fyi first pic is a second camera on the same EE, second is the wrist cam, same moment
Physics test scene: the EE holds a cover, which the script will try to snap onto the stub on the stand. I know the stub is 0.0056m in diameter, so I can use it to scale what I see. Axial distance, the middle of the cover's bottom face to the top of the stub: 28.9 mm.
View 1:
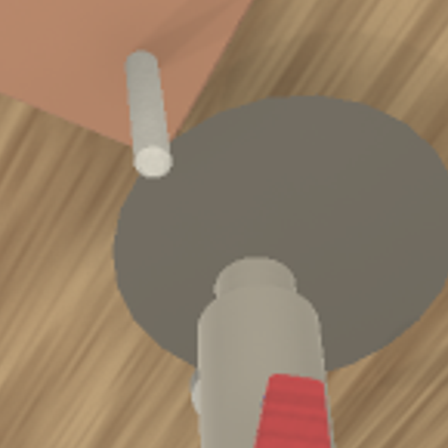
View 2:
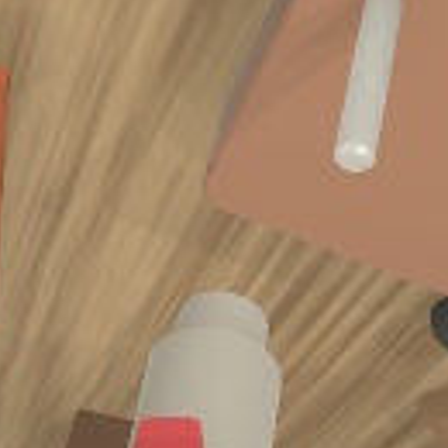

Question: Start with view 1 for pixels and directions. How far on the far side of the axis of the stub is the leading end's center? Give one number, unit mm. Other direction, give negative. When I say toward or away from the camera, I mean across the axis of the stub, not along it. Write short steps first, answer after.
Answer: View 1: leading end at (255, 285), stub at (153, 165)
View 2: leading end at (224, 320), stub at (353, 162)
Let g be the gap along the axis, d the offset away from view 1's camera, and s the offset to the right in view 1
s ≈ 11.6 mm
In view 1 it looks 17.3 mm out along the axis: 0.53 g + 0.85 d - 0.05 s = 17.3
In view 2 it looks 21.8 mm out along the axis: 0.73 g - 0.64 d + 0.22 s = 21.8
Solving: g = 29.0 mm, d = 3.0 mm
Final answer: 3.0

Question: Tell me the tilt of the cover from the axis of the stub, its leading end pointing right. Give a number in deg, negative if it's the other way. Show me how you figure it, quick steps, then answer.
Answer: Leading end at (255, 285)
10 mm back along its center line: (259, 338)
If it were straight, that would be at (265, 332)
The difference has a component of 6.7 px left
At about 7.64 px/mm, that's 6.7 / 7.64 = 0.9 mm
Its rear end leans asin(0.9 / 10) = 5° that way, so its leading end points right
Final answer: 5
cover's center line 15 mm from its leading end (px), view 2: (206, 416)
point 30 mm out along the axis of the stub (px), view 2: (318, 341)
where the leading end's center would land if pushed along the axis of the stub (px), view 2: (266, 150)
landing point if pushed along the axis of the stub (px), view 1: (231, 172)

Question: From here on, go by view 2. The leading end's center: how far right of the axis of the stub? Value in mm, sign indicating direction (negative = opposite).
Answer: -11.9

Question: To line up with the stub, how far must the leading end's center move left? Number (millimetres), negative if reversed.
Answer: -11.9
